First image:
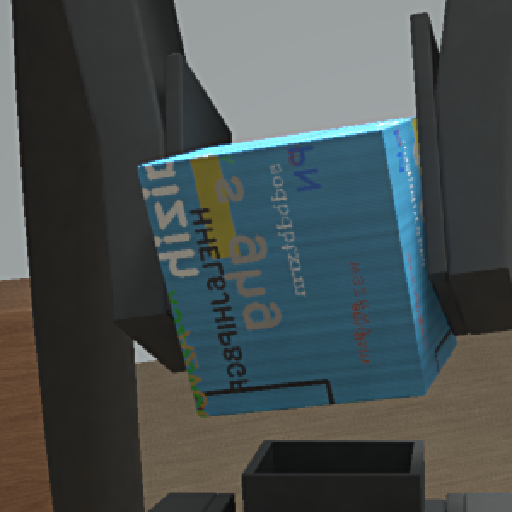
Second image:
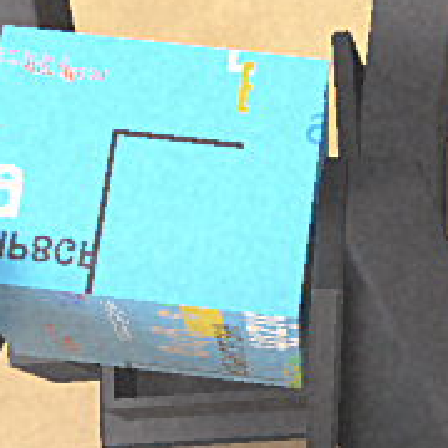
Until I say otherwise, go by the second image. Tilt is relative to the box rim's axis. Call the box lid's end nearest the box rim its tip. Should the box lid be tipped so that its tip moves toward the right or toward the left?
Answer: Its tip should move toward the right.
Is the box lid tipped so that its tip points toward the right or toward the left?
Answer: Its tip points toward the left.
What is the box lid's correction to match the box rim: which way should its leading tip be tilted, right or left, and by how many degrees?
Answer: Right, 8.3 degrees
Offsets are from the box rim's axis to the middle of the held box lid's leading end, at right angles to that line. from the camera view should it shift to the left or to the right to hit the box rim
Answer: to the right
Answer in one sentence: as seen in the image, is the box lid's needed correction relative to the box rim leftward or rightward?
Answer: Its needed correction is rightward.
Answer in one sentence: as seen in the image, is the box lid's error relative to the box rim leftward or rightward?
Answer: Its error is leftward.
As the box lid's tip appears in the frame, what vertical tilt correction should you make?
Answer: Tip tilted up
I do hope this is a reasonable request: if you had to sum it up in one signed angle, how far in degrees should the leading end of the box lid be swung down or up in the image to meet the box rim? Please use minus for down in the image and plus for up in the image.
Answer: +3.2°
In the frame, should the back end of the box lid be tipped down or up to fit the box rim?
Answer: down
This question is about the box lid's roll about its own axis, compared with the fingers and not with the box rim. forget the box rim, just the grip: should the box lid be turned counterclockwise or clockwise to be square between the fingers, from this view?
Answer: counterclockwise
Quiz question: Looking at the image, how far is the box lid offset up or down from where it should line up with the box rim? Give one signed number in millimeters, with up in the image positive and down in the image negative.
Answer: +4 mm
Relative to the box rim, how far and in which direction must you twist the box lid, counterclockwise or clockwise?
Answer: Twist it 9.4° counterclockwise.
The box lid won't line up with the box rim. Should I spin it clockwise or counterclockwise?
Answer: Spin it 9.4° counterclockwise.
